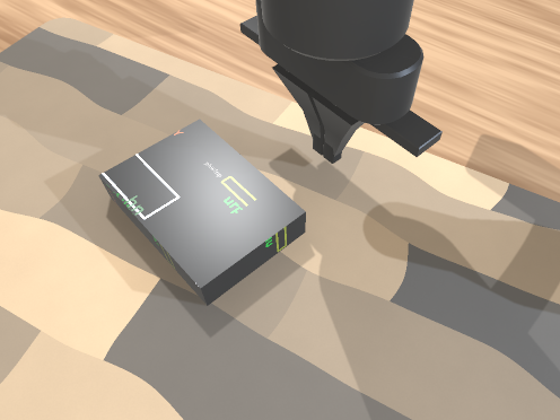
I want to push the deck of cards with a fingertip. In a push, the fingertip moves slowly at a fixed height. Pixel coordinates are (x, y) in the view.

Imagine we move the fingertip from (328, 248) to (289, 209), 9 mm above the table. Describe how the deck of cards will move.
It slides, and turns counterclockwise by about 15° (seen from above).
